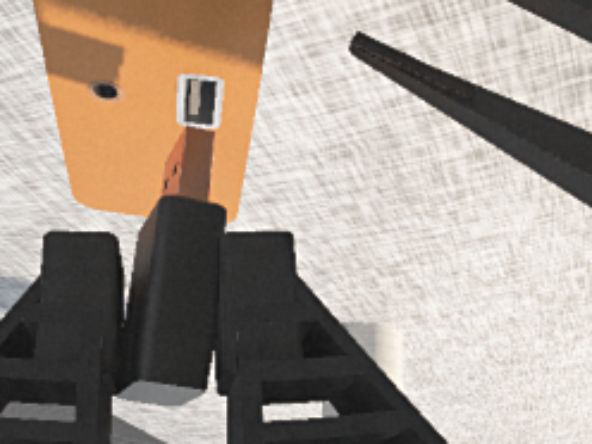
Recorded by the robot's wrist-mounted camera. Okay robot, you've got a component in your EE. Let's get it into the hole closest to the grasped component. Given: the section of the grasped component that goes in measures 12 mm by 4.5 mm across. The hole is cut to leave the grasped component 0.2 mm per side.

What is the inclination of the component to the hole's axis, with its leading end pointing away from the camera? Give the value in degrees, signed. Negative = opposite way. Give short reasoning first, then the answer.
Leading end at (189, 146)
30 mm back along its center line: (165, 342)
If it were straight, that would be at (160, 340)
The difference has a component of 1.7 px away from the camera
At about 2.1 px/mm, that's 1.7 / 2.1 = 0.8 mm
Its rear end leans asin(0.8 / 30) = 2° that way, so its leading end points toward the camera
=> -2
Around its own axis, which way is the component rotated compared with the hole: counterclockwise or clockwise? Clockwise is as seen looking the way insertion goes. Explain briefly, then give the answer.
Across its leading end, its midline runs from (174, 143) to (204, 149)
Matched to the hole, that would run from (174, 145) to (204, 148)
So it's rolled about 14° clockwise
=> Clockwise
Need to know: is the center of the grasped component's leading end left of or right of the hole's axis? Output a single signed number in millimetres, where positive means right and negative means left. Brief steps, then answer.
Leading end at (189, 146), hole at (199, 102)
Gap along the axis ≈ 9.6 mm
Pushed straight in, it lands at (197, 94)
Its miss has a component of 3.6 px left
Scale that way ≈ 6.42 px/mm
Offset = 3.6 / 6.42 = 0.6 mm
=> -0.6
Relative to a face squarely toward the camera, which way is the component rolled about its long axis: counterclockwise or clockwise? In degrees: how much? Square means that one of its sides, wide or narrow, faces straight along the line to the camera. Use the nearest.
12° clockwise
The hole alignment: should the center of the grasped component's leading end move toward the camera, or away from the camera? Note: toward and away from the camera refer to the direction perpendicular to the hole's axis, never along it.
Away
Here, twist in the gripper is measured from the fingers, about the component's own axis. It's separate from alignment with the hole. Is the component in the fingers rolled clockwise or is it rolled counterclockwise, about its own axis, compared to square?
Clockwise
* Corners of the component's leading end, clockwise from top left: (185, 124), (216, 130), (193, 167), (165, 161)
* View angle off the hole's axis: 56°
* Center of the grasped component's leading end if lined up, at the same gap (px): (192, 154)
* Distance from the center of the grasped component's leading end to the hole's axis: 2.2 mm
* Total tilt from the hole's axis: 2°
